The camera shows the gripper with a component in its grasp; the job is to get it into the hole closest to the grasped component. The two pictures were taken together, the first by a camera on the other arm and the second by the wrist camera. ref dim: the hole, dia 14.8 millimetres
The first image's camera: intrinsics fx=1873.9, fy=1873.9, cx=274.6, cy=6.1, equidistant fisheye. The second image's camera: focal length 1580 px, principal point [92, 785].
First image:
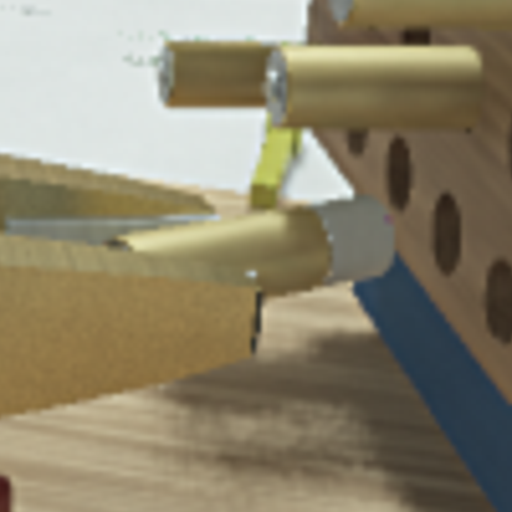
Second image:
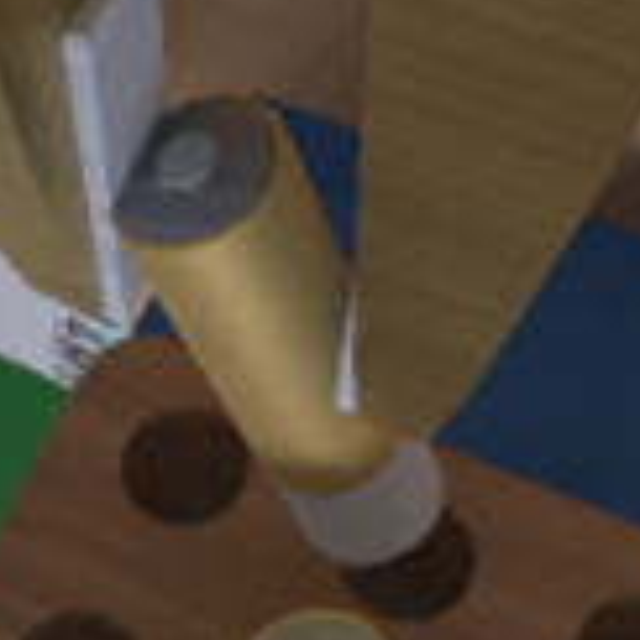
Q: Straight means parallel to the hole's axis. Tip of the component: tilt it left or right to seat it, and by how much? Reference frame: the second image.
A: Left by 21°
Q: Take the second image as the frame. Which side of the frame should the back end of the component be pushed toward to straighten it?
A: Right
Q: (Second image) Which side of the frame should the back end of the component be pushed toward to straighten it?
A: Right
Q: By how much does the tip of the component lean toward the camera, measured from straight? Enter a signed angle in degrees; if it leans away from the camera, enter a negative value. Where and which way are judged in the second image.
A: 3°
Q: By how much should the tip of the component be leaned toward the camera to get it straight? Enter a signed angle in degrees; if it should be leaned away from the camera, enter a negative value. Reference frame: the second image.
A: -3°
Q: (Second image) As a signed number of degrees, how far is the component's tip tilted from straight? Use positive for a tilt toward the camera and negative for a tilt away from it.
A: +3°
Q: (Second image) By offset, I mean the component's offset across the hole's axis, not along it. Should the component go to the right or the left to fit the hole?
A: It should go to the right.
